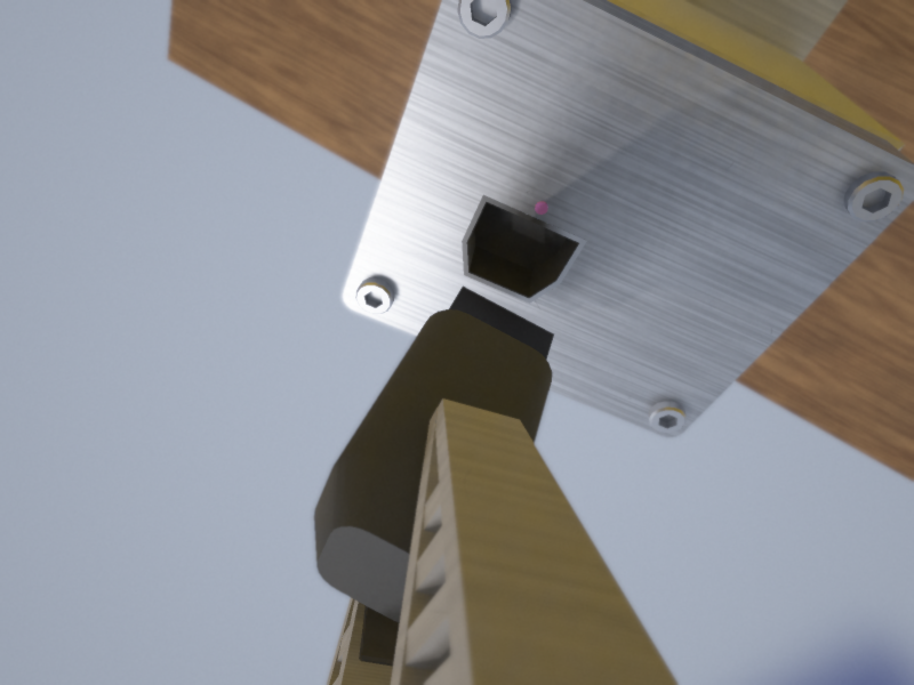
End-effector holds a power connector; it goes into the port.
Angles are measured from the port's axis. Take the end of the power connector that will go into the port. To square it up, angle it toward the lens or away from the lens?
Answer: Toward the lens
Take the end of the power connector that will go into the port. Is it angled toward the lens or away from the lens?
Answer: Away from the lens
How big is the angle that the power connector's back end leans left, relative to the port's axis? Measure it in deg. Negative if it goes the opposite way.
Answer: 9
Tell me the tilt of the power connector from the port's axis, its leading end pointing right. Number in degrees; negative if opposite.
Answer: 9
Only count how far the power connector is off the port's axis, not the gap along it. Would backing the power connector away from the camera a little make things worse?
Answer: Yes
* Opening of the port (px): [515, 255]
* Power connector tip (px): [492, 338]
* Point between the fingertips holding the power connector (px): [435, 483]
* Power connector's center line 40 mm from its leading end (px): [399, 542]
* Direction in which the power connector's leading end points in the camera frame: [0.29, -0.54, 0.79]
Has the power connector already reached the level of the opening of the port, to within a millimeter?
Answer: No
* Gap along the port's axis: 12.1 mm
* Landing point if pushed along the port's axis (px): [499, 295]
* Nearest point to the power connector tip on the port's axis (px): [509, 295]
